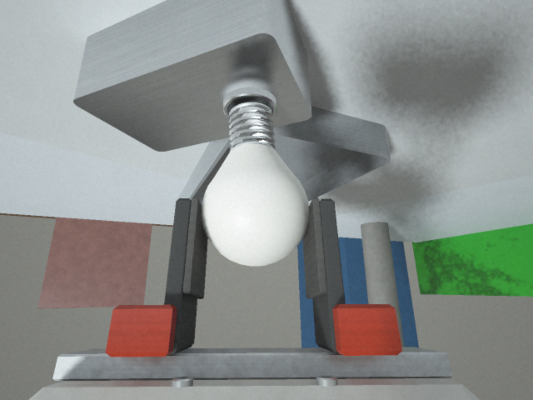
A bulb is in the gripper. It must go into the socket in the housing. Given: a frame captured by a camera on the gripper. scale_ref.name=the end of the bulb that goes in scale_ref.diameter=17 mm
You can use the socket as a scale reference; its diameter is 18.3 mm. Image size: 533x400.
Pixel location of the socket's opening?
[250, 111]
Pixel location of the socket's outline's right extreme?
[273, 111]
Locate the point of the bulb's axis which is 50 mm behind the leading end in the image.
[257, 246]
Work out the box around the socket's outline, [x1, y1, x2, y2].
[227, 96, 273, 123]
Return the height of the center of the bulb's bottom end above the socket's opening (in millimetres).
3.3 mm
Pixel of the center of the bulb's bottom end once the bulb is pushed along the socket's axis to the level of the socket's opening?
[250, 106]
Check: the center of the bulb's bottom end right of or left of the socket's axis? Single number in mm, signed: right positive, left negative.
+0.2
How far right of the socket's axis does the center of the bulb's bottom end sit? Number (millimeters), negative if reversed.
+0.2
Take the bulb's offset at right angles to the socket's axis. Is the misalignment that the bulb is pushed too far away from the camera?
No
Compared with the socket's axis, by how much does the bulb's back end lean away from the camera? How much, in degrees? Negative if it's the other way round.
-0.8
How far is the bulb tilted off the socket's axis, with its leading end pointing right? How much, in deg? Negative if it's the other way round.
-2.8
